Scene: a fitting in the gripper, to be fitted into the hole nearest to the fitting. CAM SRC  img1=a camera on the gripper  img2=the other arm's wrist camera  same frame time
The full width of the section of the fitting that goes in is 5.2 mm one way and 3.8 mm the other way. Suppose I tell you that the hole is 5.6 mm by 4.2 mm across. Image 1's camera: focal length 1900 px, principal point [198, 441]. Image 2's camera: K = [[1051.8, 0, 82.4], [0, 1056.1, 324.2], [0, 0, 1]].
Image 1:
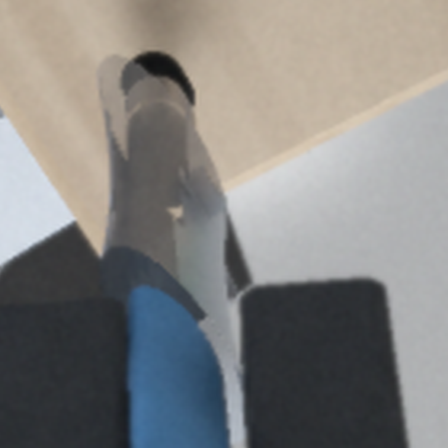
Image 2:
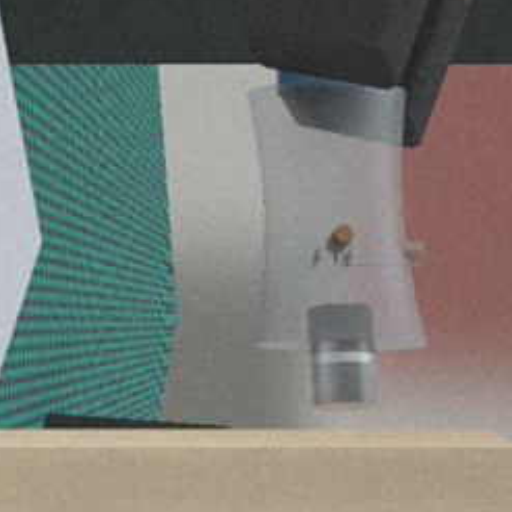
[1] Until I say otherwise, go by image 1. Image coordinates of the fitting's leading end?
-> [160, 110]
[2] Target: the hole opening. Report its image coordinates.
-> [158, 90]
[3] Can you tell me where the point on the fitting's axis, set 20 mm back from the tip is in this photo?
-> [172, 273]
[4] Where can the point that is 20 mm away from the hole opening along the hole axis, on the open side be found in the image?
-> [172, 243]
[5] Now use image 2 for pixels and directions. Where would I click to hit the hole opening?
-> [349, 447]
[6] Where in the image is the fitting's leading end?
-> [345, 406]
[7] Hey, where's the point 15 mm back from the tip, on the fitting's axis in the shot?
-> [334, 229]
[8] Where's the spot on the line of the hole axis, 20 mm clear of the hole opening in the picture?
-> [333, 210]
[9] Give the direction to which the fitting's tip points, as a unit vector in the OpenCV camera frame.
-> [0.00, 0.97, -0.25]
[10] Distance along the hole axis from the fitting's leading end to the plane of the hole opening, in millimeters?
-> 3.3 mm
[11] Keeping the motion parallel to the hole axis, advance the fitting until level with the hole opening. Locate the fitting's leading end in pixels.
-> [348, 447]
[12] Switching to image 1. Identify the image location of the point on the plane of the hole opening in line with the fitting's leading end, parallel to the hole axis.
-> [158, 88]
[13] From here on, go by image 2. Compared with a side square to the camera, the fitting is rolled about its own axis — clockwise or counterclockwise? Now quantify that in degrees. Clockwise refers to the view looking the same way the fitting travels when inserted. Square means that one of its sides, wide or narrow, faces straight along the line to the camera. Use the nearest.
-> 14° counterclockwise
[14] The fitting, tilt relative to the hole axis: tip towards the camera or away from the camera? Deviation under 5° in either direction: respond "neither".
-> neither
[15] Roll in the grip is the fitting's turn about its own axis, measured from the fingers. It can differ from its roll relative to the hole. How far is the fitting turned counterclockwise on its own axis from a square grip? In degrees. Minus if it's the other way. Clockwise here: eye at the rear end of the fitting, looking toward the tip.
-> 25
